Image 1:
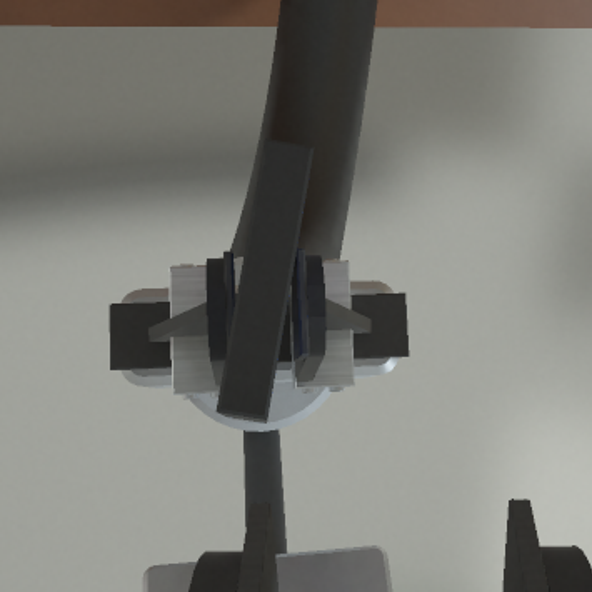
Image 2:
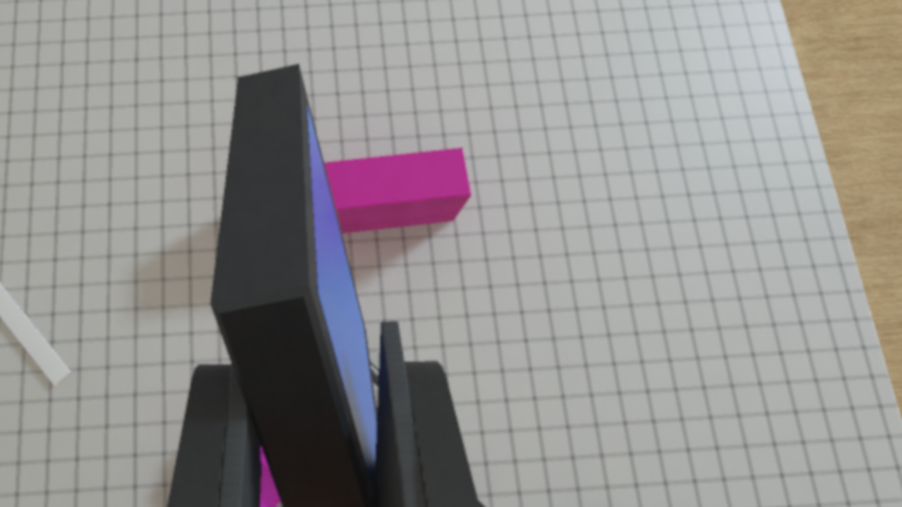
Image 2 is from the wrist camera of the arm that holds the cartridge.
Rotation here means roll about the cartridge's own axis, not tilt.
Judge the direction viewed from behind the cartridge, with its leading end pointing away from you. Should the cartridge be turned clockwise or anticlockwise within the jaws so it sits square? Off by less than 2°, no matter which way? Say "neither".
clockwise

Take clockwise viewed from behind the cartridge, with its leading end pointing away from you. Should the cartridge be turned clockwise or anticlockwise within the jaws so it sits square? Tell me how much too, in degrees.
clockwise, 12°

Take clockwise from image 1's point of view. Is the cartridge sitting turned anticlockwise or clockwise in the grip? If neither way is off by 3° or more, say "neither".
clockwise
